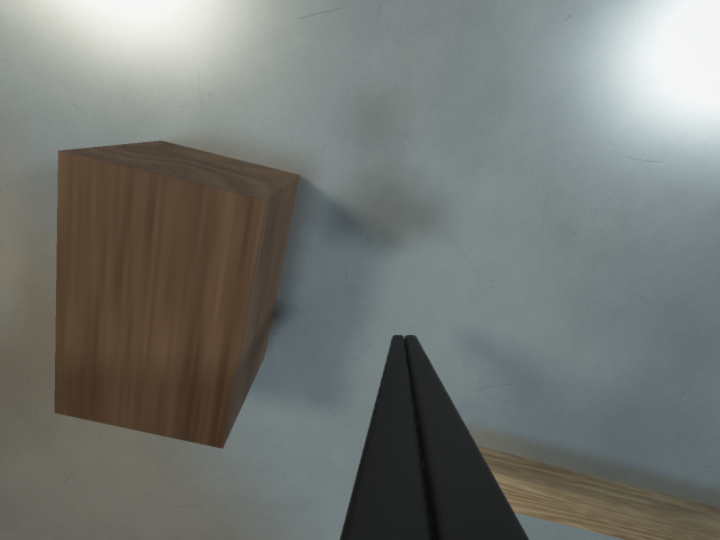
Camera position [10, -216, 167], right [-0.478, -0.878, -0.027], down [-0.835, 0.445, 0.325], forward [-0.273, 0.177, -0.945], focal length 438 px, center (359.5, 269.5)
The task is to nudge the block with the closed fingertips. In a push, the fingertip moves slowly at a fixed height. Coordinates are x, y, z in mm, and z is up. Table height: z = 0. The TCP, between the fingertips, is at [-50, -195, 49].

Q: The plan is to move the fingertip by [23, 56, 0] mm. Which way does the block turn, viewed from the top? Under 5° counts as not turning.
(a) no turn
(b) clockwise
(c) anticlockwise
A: b

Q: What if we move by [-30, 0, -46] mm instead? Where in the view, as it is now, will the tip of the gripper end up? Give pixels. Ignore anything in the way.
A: [428, 345]

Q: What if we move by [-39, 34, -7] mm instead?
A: [366, 460]

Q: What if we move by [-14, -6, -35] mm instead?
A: [428, 320]

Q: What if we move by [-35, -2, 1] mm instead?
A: [459, 426]

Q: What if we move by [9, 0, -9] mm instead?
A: [389, 306]

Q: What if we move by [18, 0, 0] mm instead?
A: [375, 292]
